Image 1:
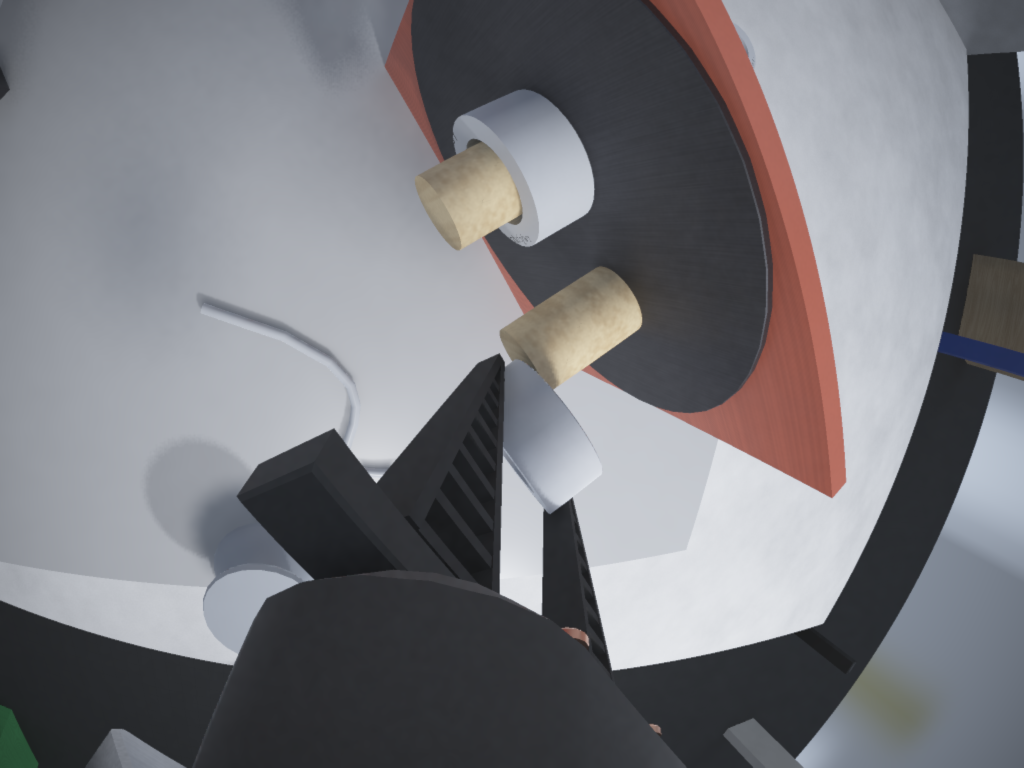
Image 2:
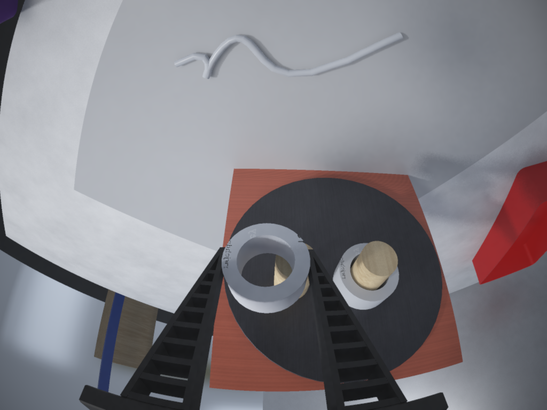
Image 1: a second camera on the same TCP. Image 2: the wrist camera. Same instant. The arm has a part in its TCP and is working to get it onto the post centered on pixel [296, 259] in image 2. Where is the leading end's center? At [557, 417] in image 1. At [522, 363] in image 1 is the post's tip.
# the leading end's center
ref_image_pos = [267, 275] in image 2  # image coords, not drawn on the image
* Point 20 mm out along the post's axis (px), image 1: [456, 407]
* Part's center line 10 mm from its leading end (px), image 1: [525, 441]
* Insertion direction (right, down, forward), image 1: [0.81, -0.56, 0.16]
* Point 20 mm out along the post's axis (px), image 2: [301, 237]
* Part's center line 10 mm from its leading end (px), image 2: [266, 266]
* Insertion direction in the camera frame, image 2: [-0.02, 0.62, 0.78]
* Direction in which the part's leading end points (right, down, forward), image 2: [0.02, 0.63, 0.78]
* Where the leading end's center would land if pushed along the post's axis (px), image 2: [267, 276]
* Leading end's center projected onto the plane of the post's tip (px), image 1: [560, 415]
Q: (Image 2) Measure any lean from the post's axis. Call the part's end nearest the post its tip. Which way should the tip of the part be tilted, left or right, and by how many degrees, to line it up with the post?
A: Left, 2 degrees
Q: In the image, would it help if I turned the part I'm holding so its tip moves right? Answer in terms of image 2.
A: No
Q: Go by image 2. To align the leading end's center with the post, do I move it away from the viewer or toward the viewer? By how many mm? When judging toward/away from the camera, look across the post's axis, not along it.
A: 10 mm away
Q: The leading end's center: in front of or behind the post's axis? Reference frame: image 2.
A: In front
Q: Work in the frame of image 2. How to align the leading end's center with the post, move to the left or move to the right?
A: Right
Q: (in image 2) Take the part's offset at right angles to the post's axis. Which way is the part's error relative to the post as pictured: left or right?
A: Left
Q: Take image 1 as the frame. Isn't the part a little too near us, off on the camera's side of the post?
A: Yes
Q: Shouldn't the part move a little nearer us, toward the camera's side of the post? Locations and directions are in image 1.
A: No
